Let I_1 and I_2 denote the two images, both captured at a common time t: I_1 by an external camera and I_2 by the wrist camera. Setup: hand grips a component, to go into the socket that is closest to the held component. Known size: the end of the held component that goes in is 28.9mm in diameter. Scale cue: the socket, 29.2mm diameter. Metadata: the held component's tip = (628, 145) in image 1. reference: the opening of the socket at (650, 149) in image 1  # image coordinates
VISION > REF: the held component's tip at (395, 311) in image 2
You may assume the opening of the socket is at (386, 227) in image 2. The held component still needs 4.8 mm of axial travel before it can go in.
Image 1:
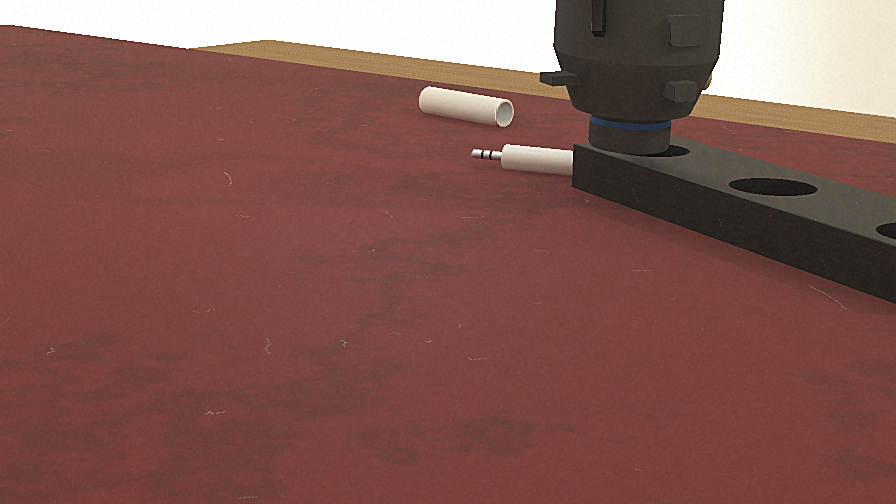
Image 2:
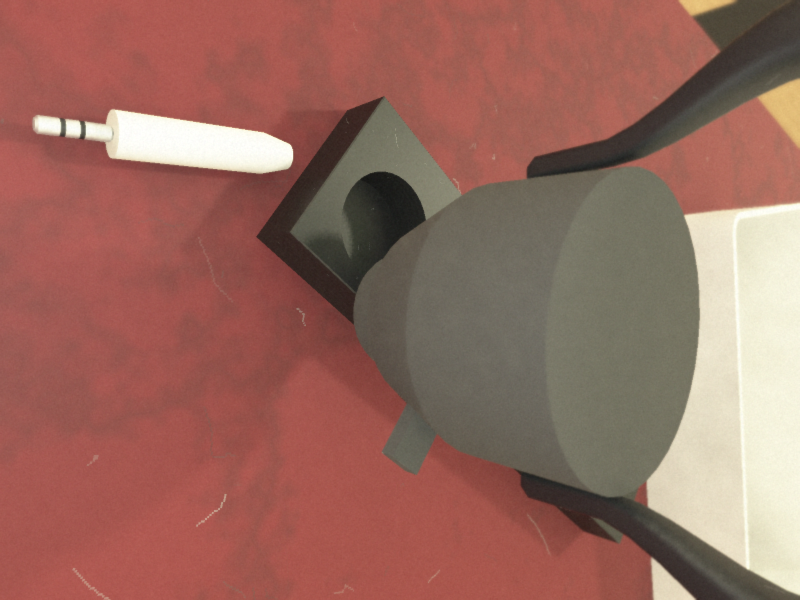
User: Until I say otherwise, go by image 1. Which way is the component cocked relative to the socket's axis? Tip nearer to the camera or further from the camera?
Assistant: Further
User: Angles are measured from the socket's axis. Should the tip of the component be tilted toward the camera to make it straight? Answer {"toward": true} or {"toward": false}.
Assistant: {"toward": true}
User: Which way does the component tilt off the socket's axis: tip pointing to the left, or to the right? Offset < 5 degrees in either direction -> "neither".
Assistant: neither
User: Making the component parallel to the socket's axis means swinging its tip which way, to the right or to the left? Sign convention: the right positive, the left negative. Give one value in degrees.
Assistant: 2
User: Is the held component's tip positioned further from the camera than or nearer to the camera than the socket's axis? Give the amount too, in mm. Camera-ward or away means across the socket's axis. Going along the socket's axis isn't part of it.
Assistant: Nearer, 20.2 mm
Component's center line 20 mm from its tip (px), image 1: (632, 90)
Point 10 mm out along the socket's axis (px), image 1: (651, 122)
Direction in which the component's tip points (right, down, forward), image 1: [-0.05, 0.96, 0.28]
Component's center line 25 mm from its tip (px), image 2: (471, 317)
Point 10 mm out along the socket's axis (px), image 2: (412, 224)
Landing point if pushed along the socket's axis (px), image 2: (383, 310)
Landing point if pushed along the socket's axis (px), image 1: (627, 158)
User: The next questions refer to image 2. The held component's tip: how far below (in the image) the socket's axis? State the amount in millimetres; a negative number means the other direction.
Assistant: 21.6
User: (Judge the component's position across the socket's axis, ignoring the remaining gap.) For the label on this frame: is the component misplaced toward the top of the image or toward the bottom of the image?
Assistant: Bottom
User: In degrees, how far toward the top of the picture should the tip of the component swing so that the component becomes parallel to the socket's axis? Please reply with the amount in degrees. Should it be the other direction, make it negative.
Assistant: -2
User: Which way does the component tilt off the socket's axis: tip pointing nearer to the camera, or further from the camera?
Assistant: Nearer
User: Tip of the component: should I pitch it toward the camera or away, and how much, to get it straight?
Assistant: Away, 2°
